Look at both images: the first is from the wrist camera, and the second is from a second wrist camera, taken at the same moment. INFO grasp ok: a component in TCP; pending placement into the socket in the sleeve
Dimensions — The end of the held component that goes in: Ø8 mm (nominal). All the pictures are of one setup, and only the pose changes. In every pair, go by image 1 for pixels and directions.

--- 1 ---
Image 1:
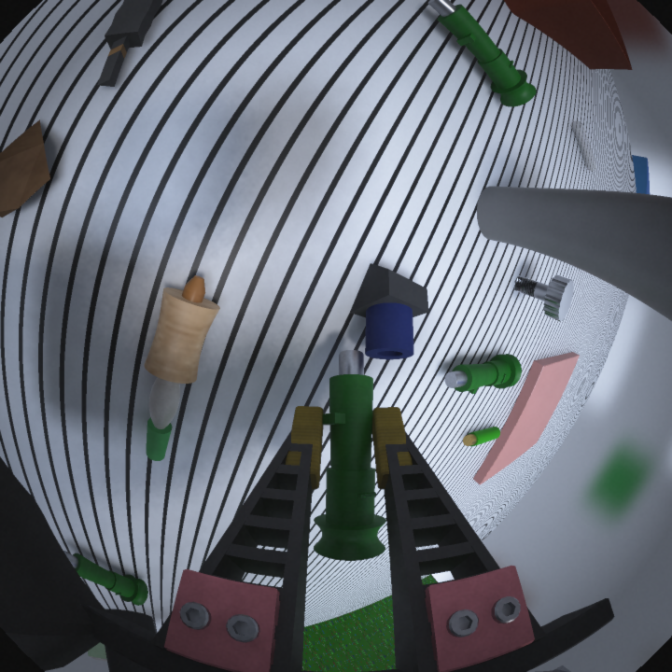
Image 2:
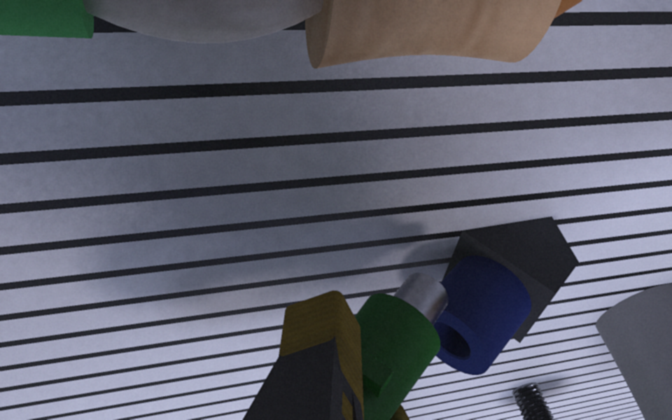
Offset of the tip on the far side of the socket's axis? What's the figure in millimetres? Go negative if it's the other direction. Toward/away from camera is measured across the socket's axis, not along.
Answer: -2
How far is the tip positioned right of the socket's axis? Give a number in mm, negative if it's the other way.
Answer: -12
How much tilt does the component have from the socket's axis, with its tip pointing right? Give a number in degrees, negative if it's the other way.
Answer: -3
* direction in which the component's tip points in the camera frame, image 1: [0.01, -0.92, 0.39]

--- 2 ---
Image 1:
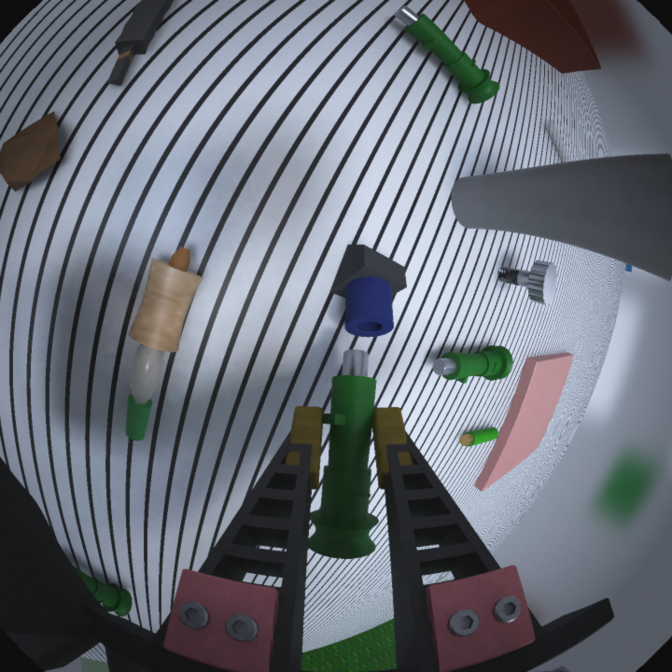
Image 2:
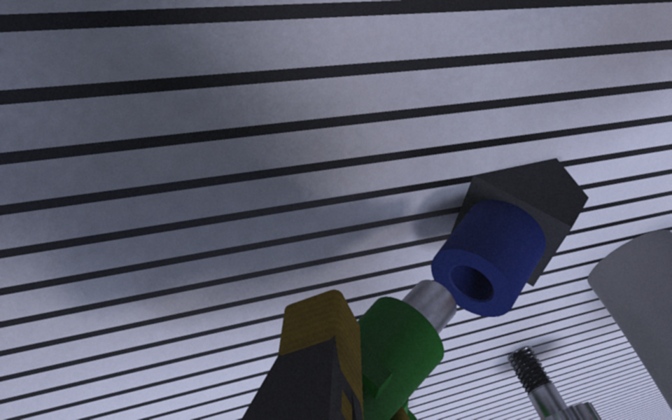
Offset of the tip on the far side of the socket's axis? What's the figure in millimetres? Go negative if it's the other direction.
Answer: 0
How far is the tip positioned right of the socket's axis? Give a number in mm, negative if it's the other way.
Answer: -4
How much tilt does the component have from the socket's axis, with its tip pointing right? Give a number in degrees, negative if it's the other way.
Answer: +4
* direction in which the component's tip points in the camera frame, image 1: [0.08, -0.94, 0.32]

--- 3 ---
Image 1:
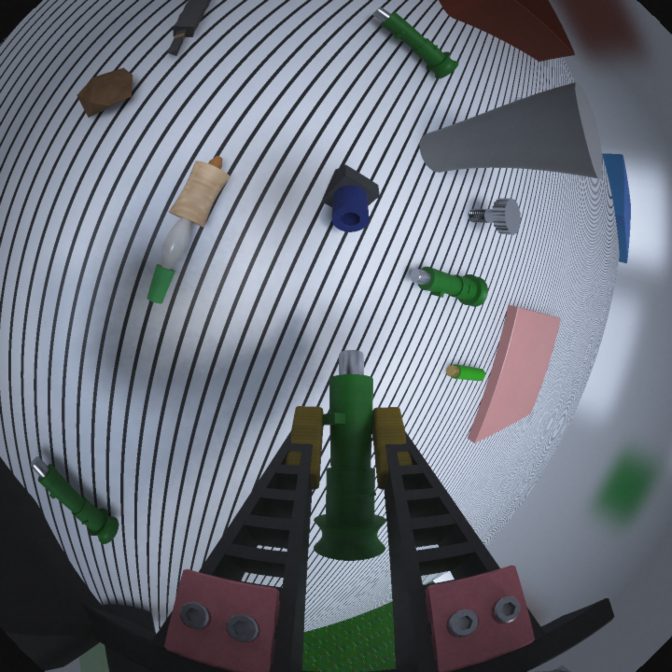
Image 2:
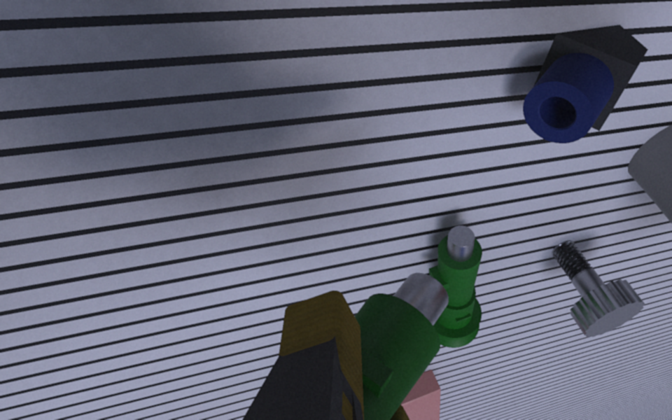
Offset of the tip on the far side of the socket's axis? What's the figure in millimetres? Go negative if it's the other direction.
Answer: 0
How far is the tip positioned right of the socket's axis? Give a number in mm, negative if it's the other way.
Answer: 0
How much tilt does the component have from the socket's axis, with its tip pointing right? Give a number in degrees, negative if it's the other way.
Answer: 0
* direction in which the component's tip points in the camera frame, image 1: [0.01, -0.92, 0.39]

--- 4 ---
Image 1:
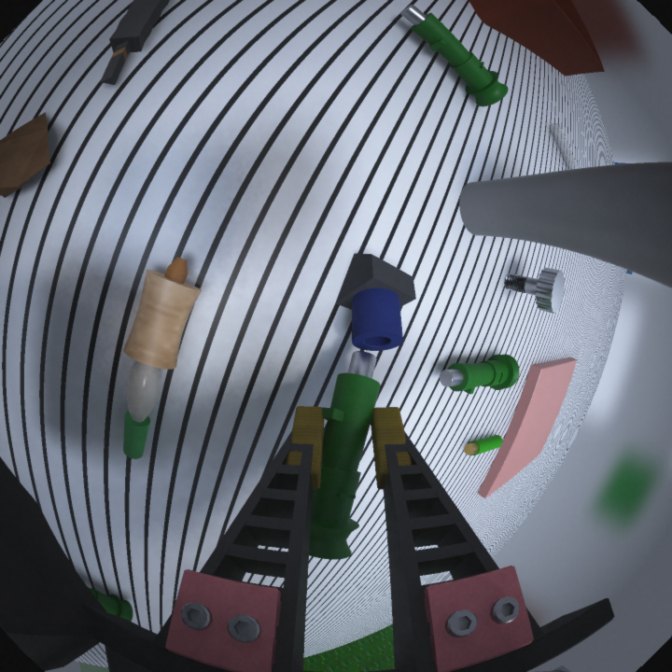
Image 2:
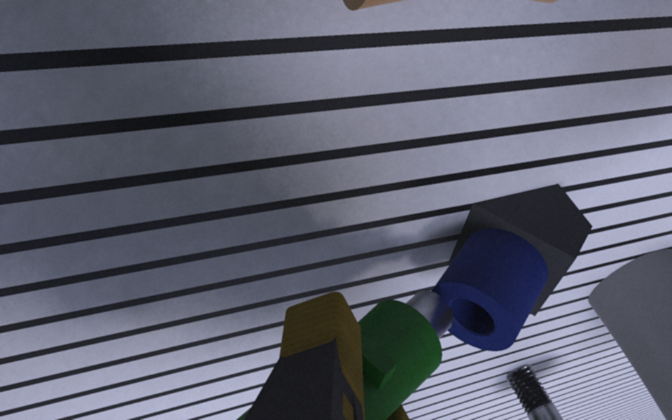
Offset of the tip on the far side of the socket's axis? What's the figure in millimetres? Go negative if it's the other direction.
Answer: +4
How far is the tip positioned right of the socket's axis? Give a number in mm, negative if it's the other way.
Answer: -4
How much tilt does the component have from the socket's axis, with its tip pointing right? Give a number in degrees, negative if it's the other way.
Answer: +13
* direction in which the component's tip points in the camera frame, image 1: [0.24, -0.89, 0.39]
